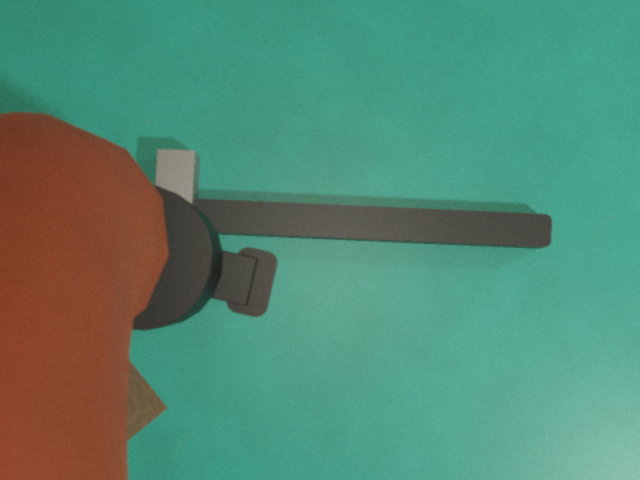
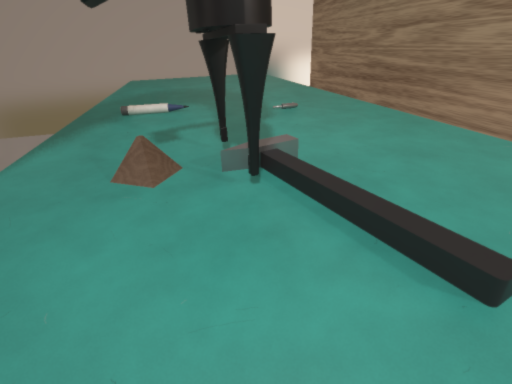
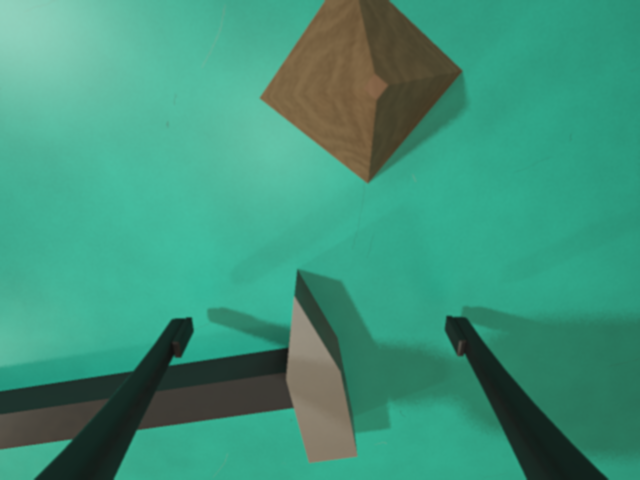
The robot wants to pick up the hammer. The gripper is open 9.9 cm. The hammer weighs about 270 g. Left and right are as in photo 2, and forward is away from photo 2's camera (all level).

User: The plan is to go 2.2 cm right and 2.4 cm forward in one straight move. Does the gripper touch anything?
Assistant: Yes
